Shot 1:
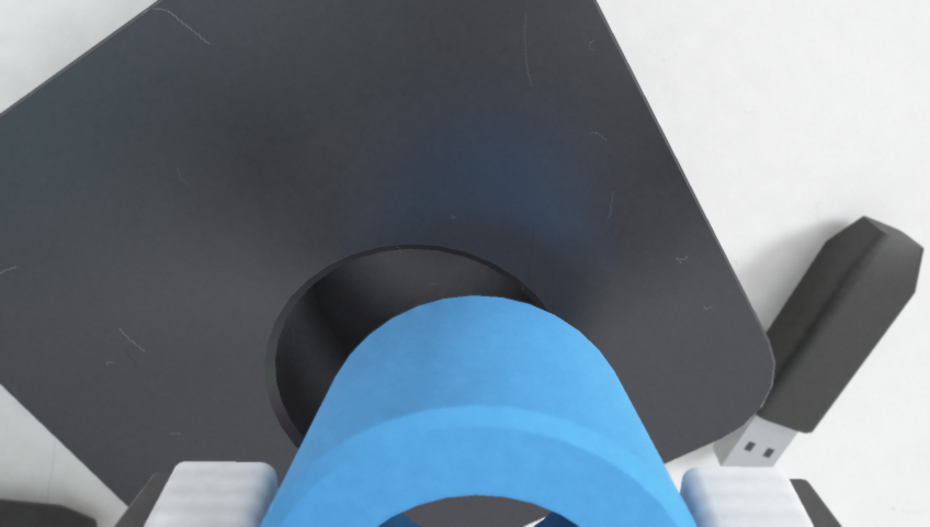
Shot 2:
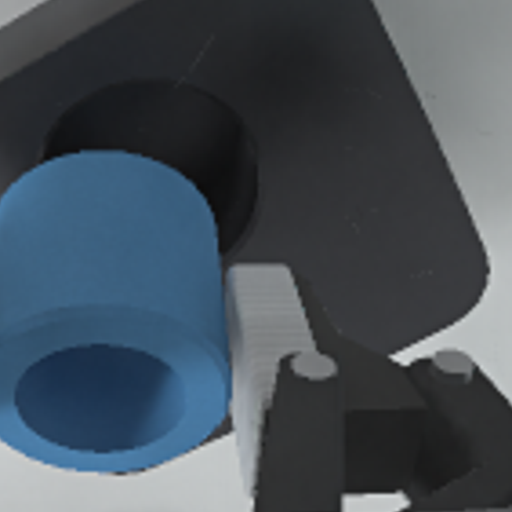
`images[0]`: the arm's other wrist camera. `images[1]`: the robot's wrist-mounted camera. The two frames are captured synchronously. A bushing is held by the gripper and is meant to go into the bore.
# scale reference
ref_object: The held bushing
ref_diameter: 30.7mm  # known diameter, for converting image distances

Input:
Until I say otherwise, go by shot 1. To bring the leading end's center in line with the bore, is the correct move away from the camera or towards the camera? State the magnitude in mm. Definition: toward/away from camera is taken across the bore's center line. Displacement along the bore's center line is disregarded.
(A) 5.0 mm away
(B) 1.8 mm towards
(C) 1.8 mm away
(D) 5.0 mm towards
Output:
C

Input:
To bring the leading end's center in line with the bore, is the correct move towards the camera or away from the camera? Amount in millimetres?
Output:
Away, 1.8 mm

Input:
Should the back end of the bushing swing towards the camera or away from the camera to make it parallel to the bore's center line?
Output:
Away

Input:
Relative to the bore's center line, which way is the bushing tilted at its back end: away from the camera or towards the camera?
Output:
Towards

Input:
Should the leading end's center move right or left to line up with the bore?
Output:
Left

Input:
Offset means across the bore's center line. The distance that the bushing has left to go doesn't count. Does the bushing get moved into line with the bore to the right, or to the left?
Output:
left

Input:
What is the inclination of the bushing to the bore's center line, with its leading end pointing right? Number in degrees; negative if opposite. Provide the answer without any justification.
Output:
+1

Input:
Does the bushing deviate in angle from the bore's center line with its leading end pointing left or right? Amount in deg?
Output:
Right, 1°
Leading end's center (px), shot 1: (476,448)
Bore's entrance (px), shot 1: (417,383)
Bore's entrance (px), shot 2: (149,190)
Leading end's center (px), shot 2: (103,242)
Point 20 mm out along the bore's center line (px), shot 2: (153,257)
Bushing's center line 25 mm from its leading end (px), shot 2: (101,386)
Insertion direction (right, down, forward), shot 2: [0.01, -0.45, 0.89]
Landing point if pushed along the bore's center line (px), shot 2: (104,199)
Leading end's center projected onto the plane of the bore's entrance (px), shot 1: (475,372)

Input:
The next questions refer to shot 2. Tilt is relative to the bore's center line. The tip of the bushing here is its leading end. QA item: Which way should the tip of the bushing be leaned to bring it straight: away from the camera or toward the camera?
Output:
The tip should be leaned 14° away from the camera.
